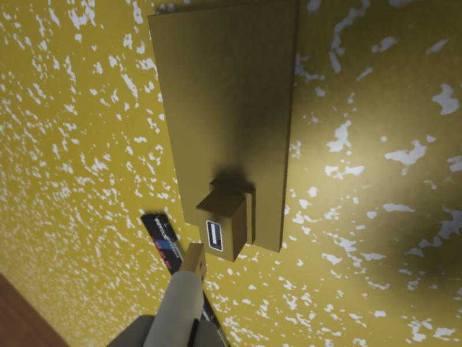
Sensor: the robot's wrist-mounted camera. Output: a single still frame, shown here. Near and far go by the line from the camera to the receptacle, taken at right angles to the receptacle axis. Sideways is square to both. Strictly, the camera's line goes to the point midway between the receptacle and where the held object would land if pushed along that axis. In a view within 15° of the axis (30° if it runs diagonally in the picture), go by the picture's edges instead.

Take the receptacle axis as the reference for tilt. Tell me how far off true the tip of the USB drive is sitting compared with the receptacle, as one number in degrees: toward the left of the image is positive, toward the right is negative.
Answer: 16°
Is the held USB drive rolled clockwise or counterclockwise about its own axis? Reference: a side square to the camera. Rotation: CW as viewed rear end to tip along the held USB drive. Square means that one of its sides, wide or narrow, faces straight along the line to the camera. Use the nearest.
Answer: counterclockwise
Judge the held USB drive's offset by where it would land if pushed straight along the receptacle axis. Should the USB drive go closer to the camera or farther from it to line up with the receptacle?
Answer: Farther
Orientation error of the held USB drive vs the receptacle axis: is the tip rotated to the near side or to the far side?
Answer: far side
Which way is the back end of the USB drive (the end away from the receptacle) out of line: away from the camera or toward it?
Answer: Toward it
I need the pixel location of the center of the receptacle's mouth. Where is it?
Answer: (214, 236)
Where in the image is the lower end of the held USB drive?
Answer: (198, 256)
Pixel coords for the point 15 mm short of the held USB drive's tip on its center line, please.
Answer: (185, 299)
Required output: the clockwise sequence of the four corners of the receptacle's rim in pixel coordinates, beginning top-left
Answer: (207, 220), (219, 224), (222, 250), (210, 246)
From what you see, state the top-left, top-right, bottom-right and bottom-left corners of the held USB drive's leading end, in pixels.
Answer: (189, 241), (204, 242), (207, 271), (193, 270)
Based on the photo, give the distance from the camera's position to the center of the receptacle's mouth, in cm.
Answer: 9.3 cm
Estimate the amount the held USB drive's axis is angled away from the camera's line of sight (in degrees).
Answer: 47 degrees
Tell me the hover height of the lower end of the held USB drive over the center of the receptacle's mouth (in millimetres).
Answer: 13.1 mm
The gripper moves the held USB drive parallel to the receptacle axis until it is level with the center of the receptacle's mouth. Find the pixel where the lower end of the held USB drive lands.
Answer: (219, 230)
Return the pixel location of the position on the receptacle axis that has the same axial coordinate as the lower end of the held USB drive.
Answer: (194, 262)
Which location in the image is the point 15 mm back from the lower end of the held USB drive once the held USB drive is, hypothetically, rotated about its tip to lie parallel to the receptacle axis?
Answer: (168, 296)
